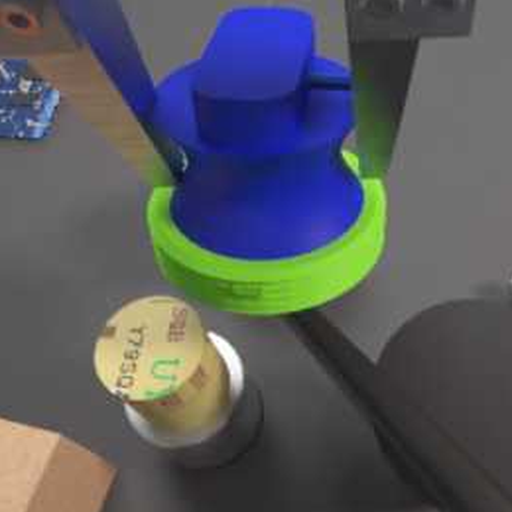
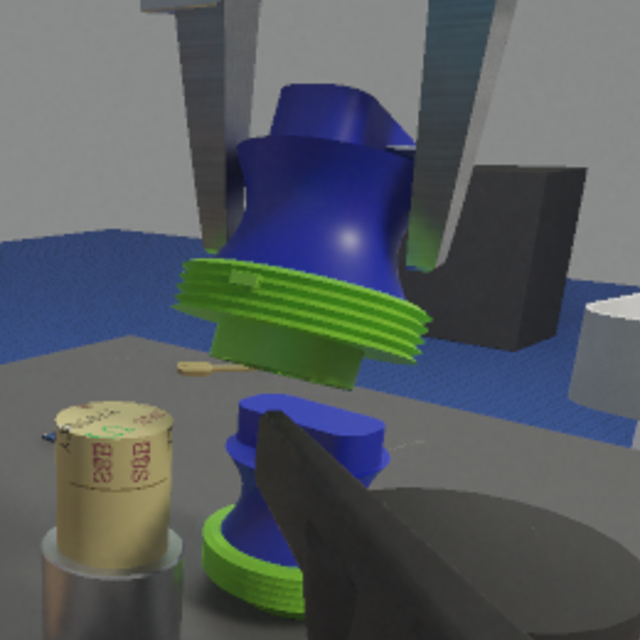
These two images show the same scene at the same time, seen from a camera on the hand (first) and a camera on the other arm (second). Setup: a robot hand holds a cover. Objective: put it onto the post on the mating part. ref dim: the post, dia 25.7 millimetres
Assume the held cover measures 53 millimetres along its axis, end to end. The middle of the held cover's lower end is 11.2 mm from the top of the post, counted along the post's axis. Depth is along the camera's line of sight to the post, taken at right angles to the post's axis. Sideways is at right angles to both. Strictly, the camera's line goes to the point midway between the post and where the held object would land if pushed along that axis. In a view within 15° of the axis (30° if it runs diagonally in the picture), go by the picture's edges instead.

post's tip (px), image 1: (149, 345)
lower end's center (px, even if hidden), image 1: (273, 256)
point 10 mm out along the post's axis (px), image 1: (136, 329)
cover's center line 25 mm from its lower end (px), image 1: (266, 169)
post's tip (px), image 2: (114, 419)
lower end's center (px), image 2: (279, 373)
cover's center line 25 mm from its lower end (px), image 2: (312, 255)
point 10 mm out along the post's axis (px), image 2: (114, 374)
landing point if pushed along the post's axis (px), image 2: (275, 424)
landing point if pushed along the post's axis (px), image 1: (280, 277)

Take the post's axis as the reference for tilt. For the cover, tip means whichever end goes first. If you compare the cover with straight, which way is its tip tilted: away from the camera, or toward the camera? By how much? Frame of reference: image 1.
Toward the camera, 15 degrees

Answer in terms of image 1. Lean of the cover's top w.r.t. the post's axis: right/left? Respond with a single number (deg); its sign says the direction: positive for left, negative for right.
-13

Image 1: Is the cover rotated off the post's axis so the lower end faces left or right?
left

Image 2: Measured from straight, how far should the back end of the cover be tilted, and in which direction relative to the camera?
15°, toward the camera
